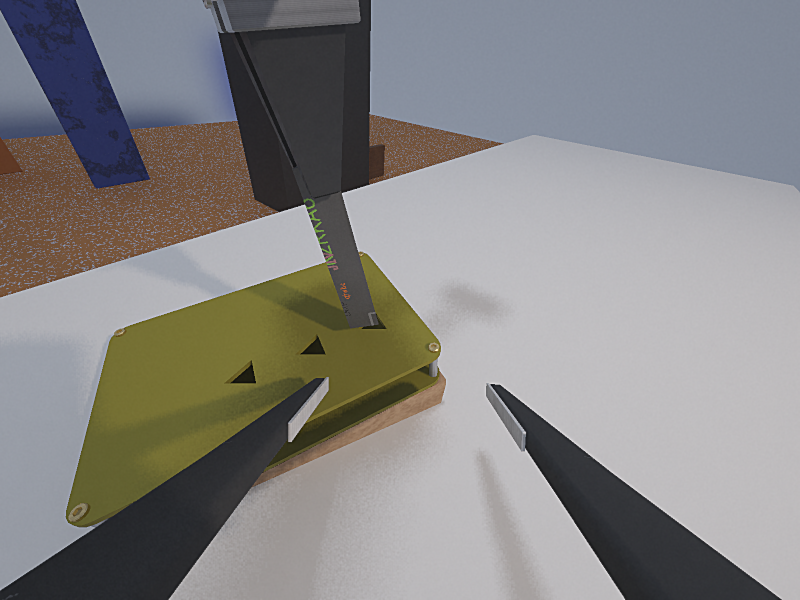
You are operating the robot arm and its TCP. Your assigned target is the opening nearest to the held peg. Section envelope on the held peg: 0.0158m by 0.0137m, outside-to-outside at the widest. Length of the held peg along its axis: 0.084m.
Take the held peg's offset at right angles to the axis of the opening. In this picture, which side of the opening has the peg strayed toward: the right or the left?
It has strayed toward the left.
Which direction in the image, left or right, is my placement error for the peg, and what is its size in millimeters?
Left, 4.3 mm
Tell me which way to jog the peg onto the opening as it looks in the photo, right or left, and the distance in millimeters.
Right, 4.3 millimeters
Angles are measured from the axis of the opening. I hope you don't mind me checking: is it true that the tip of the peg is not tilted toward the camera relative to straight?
No
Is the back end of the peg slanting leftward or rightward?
It slants leftward.
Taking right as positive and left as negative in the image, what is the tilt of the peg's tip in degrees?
5°
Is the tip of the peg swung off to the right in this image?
Yes.
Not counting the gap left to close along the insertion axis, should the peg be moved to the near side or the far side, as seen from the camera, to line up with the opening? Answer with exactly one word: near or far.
far
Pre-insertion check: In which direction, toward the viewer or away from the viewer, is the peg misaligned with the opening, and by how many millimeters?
Toward the viewer, 7.1 mm
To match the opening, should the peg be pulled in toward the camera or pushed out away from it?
Pushed out
